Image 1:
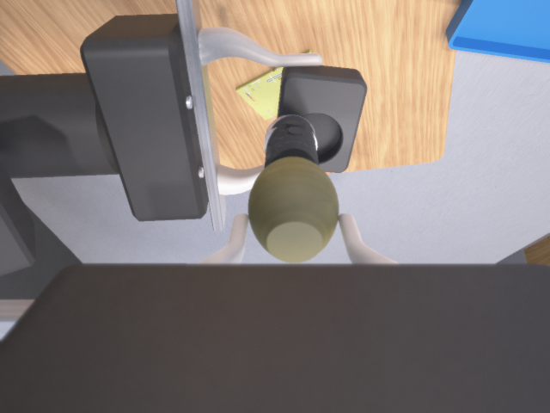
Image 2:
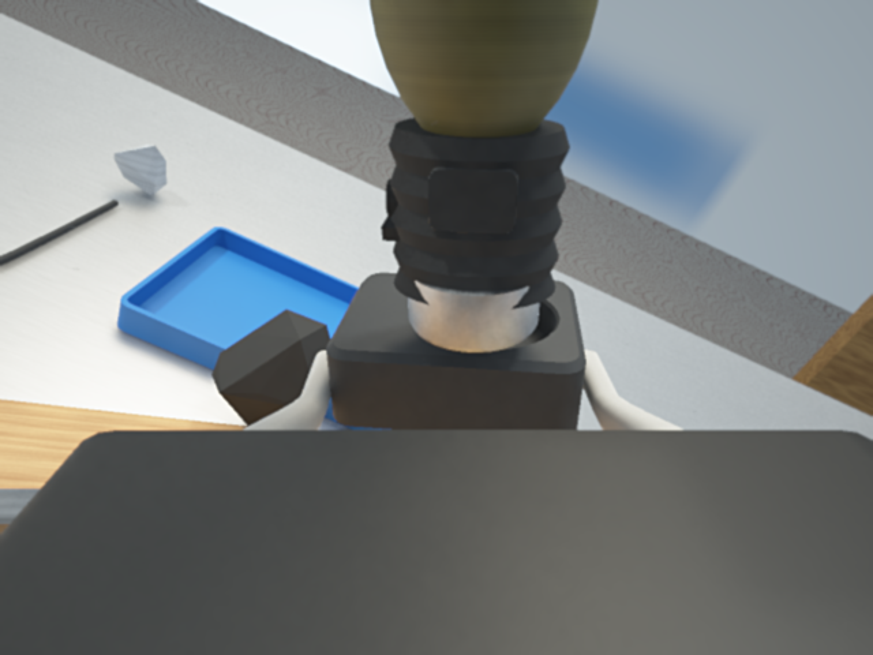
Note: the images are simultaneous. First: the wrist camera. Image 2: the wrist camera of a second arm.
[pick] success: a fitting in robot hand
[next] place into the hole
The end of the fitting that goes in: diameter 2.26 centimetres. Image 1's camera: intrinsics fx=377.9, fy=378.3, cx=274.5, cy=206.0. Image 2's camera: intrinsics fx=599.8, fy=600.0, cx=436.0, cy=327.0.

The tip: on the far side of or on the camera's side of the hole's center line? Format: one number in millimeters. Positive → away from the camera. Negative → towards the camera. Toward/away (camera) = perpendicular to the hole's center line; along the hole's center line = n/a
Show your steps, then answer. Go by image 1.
Image 1: tip at [290, 137], hole at [314, 140]
Image 2: tip at [472, 320], hole at [490, 313]
Let g be the gap along the axis, d the offset away from image 1's camera, and s the offset to the right in image 1
s ≈ -10.7 mm
In image 1 it looks -3.1 mm out along the axis: 0.47 g + 0.88 d + 0.06 s = -3.1
In image 2 it looks -1.2 mm out along the axis: 0.89 g + 0.1 d + 0.45 s = -1.2
Solving: g = 4.7 mm, d = -5.3 mm
Answer: -5.3
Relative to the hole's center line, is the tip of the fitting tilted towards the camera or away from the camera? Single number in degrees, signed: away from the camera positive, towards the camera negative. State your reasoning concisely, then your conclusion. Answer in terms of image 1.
If it were straight, the fitting would be seen about 27° from end-on
It's seen about 27° from end-on
Its back end leans 27 - 27 = 0°
Answer: 0
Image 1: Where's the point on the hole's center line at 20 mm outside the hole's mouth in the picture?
[317, 162]
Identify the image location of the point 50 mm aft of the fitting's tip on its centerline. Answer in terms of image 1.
[293, 204]
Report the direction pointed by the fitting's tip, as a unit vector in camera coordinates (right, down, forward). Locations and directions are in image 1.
[0.01, -0.61, 0.79]
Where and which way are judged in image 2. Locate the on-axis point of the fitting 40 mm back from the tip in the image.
[480, 75]
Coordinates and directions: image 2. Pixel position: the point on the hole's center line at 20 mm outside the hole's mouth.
[494, 215]
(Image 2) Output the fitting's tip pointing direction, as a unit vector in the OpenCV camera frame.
[0.00, 0.87, 0.49]
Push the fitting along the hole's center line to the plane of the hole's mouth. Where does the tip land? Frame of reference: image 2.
[472, 343]
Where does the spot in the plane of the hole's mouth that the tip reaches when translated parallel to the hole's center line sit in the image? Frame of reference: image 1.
[290, 132]
